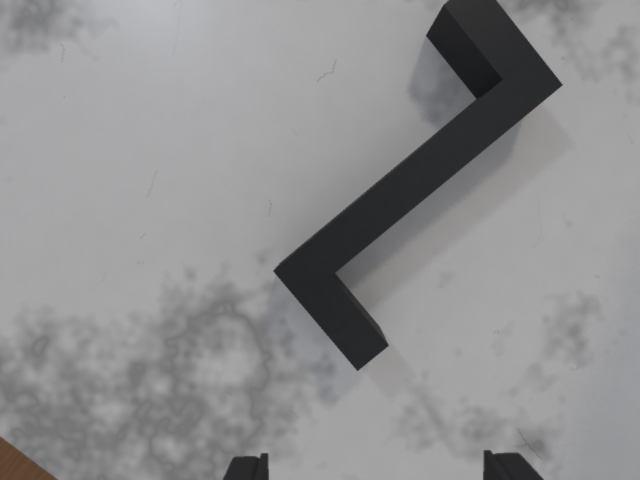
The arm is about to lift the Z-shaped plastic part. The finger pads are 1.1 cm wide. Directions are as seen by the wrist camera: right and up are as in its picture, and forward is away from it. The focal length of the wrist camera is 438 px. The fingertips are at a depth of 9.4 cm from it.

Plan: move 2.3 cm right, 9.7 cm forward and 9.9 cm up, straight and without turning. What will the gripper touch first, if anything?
The Z-shaped plastic part

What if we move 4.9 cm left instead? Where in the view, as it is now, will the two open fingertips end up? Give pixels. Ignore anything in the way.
(43, 475) and (256, 473)

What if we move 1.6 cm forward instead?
(276, 441) and (459, 439)

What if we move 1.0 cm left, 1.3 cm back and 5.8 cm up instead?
(208, 202) and (455, 197)
